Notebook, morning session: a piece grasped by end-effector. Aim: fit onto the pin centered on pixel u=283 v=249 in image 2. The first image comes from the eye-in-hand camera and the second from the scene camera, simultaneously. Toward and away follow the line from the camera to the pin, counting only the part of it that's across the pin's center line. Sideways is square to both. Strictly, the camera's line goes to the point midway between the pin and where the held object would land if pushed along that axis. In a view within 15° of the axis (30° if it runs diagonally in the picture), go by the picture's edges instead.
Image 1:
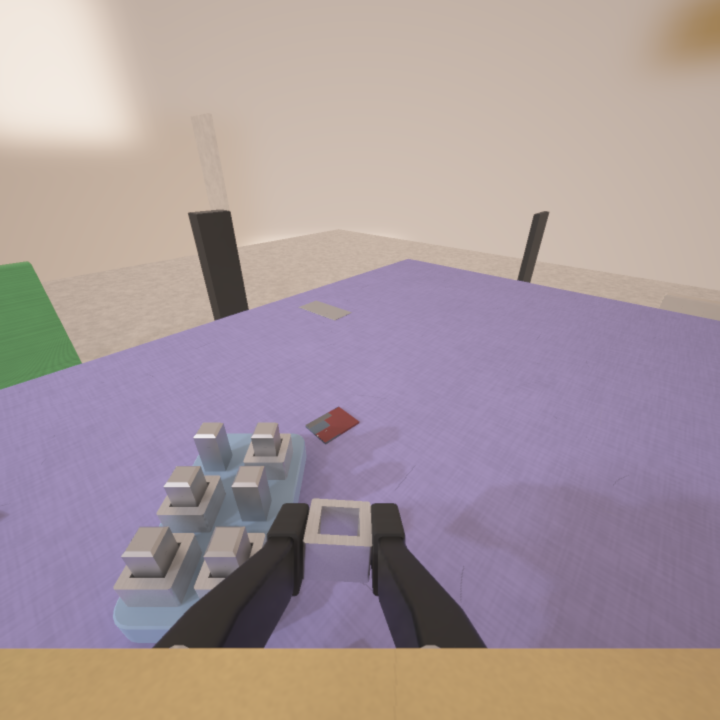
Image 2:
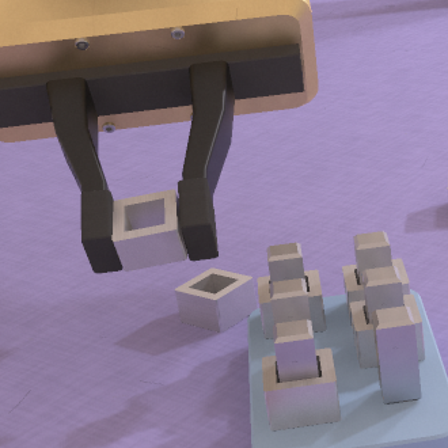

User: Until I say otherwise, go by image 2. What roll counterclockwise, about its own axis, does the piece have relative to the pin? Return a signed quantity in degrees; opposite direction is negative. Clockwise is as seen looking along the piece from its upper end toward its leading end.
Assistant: 0.0

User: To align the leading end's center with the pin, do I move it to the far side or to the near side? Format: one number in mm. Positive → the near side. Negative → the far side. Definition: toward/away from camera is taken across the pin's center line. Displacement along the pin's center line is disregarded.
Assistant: 11.2

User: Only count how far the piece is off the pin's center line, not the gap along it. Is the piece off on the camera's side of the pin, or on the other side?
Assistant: the other side

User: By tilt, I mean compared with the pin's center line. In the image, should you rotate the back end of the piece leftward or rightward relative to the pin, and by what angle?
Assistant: Rightward, 5.6°

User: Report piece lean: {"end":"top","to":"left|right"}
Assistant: {"end":"top","to":"left"}

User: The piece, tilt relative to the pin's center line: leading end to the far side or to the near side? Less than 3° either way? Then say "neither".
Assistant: far side

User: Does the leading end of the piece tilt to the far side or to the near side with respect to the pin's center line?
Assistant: far side

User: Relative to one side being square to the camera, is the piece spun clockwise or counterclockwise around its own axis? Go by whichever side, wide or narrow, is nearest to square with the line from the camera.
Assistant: clockwise

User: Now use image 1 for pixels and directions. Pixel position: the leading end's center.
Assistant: (337, 554)

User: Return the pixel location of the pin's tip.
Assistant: (224, 539)

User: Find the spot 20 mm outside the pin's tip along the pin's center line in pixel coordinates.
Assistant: (212, 506)

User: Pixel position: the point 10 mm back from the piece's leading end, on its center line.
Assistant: (339, 530)

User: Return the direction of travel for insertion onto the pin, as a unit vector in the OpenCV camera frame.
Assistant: [0.00, 0.86, 0.51]

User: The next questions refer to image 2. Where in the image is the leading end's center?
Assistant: (155, 245)

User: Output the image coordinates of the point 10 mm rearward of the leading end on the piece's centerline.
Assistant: (147, 224)

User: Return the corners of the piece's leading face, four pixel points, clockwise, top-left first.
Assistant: (124, 231), (185, 219), (187, 260), (124, 272)

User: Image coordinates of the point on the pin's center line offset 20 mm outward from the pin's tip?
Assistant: (276, 195)

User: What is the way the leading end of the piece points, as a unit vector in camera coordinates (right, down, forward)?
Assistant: [0.11, 0.69, 0.71]

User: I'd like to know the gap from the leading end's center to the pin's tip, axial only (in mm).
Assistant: 4.2 mm

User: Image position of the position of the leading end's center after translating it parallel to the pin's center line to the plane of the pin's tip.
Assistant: (157, 256)

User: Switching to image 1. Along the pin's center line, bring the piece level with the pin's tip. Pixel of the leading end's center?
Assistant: (337, 561)

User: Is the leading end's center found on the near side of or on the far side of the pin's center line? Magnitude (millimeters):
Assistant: near side, 25.1 mm
